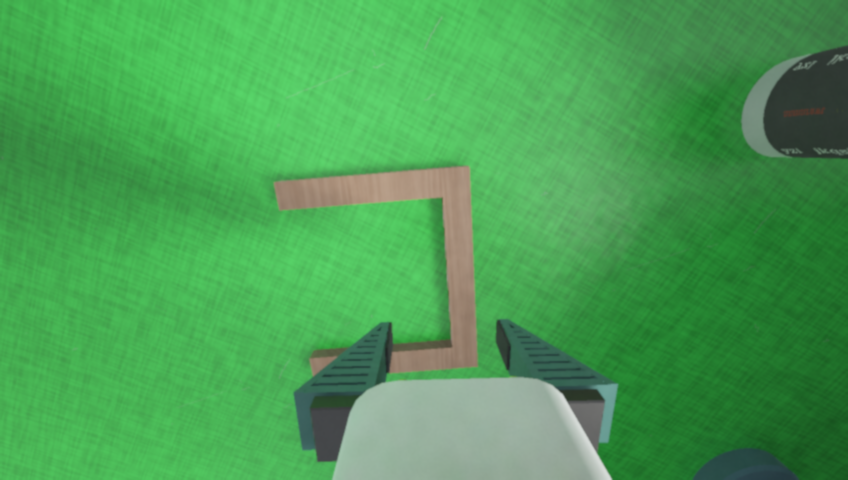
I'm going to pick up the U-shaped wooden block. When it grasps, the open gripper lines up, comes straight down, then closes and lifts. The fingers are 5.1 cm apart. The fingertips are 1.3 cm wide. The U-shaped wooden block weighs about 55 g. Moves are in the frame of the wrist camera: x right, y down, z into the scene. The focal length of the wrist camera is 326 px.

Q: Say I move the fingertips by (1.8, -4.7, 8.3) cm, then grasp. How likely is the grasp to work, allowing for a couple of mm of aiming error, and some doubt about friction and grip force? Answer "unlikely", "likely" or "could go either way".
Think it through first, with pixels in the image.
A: Open fingertips: (427, 238) and (495, 236)
Their height above the table: 0.6 cm
Way in: clear.
The fingers overlap it by 0.6 cm from their tips.
Width at the pads: 1.9 cm
Once gripped, the pads press on it head-on.
Weight: about 55 g
Center of mass: (408, 277), 4.9 cm horizontally from the middle of where it's gripped
The pads can hold that.
Answer: likely

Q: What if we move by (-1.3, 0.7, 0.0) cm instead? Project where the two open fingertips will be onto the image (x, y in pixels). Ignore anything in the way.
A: (366, 348) and (469, 345)

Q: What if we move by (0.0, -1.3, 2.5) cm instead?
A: (396, 298) and (486, 295)

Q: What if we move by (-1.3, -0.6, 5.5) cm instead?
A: (381, 300) and (458, 298)

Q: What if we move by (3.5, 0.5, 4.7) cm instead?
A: (453, 319) and (533, 317)

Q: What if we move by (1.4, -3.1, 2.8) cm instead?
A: (421, 266) and (509, 264)

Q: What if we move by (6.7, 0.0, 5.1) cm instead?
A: (503, 310) and (582, 308)

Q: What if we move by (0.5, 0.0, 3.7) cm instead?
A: (407, 315) and (490, 313)

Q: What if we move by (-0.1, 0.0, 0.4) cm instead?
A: (391, 330) and (491, 328)
